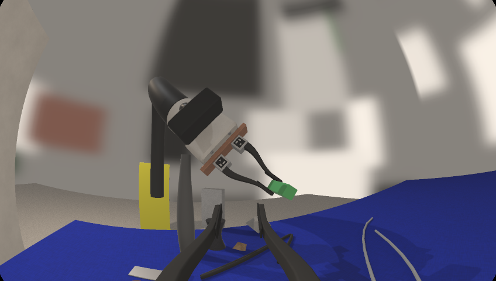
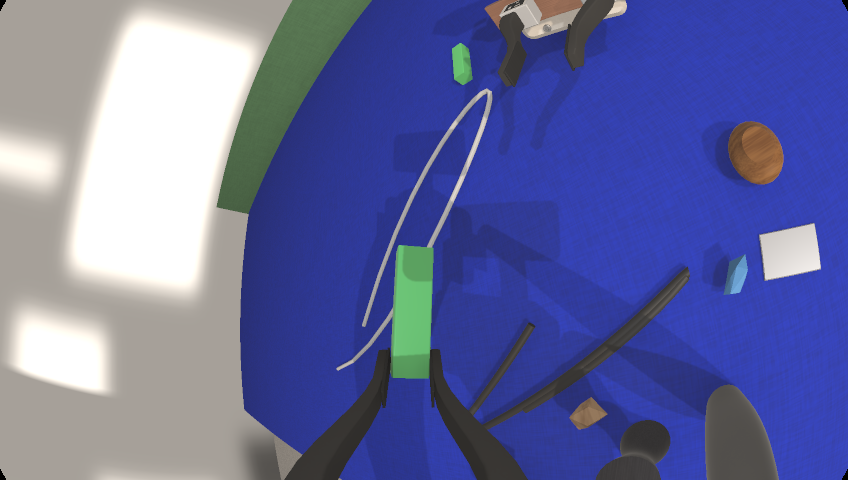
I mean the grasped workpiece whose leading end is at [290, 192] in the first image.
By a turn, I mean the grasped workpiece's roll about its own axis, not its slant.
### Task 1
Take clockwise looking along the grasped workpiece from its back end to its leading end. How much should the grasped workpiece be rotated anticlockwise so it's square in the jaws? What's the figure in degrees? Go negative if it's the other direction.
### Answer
8

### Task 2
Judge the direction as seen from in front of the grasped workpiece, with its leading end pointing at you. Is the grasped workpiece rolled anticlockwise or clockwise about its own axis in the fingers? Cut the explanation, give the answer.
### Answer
Anticlockwise

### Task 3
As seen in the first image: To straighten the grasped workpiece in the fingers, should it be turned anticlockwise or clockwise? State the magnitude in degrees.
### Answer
8° clockwise
